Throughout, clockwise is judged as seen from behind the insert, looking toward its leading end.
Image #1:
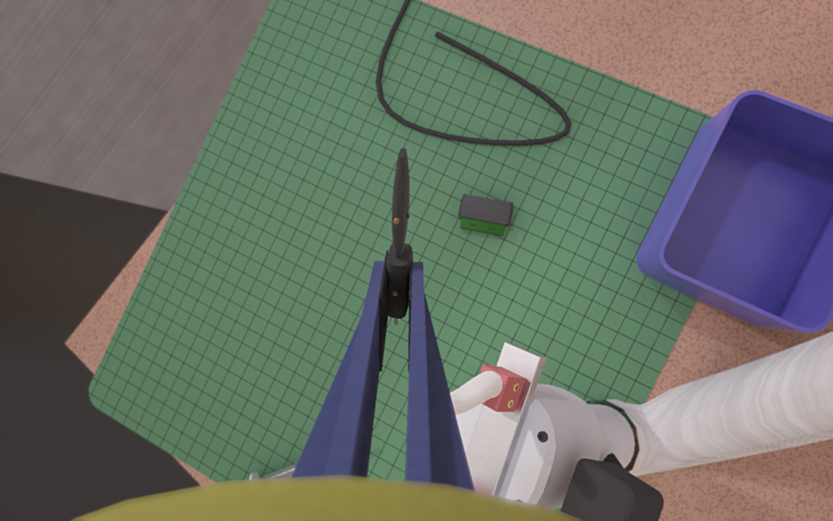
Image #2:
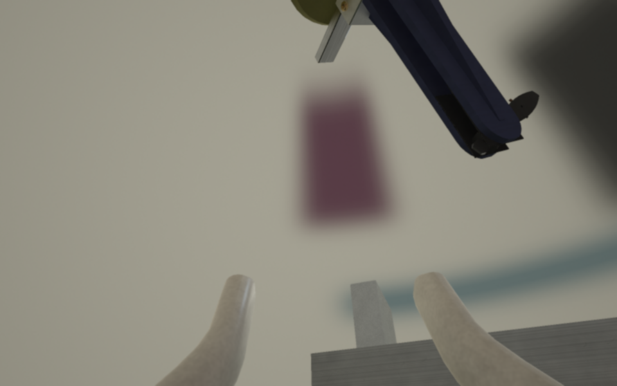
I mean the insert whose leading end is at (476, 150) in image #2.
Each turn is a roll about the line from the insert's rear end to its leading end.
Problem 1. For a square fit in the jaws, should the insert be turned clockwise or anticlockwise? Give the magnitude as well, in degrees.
9.6° anticlockwise

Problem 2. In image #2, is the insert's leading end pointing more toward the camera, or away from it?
Toward

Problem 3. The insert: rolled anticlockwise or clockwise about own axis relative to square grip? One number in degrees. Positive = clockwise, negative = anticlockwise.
9.6
